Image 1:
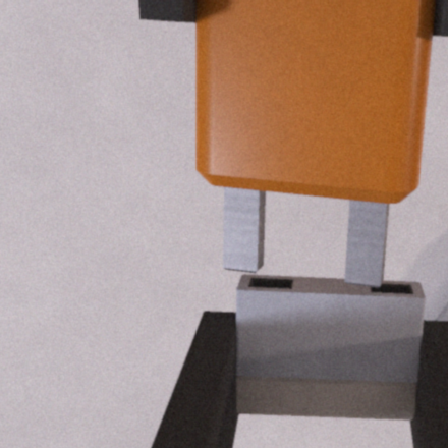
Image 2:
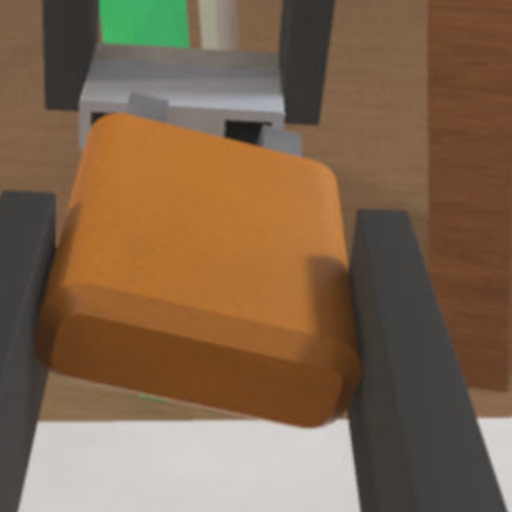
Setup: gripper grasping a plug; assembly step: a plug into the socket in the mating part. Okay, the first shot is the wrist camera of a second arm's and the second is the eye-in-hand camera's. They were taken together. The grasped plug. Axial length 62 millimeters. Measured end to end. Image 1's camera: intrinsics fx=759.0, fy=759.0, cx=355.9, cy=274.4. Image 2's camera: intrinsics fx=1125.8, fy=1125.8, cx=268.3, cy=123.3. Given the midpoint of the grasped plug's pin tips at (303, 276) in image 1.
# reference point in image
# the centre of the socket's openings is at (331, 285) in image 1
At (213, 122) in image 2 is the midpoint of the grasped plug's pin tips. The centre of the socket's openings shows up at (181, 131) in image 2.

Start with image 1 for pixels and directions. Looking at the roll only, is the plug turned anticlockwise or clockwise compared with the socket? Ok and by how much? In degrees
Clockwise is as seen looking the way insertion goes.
12° clockwise
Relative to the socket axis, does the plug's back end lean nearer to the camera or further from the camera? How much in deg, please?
0°
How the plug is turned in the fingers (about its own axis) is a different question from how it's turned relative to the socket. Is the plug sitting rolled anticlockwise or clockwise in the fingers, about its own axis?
clockwise
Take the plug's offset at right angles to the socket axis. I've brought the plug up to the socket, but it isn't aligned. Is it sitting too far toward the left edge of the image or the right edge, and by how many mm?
The left edge, 5 mm
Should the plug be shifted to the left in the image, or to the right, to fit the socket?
It should be shifted to the right.
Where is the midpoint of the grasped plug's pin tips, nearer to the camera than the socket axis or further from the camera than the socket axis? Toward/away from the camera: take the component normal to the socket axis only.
nearer
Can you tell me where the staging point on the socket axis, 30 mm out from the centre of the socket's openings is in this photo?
(339, 119)
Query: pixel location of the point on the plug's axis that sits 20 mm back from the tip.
(308, 163)
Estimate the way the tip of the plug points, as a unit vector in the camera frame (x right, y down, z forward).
[-0.06, 0.95, 0.30]
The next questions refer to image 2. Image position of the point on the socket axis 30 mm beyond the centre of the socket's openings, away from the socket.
(171, 230)
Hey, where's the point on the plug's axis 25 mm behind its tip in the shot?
(208, 202)
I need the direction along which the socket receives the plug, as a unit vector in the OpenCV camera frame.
[-0.02, -0.46, 0.89]
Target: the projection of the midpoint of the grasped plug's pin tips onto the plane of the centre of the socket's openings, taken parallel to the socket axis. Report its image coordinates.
(213, 114)
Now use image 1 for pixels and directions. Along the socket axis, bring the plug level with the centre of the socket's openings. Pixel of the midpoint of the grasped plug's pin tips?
(302, 290)
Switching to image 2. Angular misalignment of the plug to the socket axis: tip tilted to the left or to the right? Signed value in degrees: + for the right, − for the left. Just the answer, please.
0
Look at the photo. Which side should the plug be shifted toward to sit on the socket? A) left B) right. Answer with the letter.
A
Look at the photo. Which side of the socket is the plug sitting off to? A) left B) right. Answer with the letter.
B
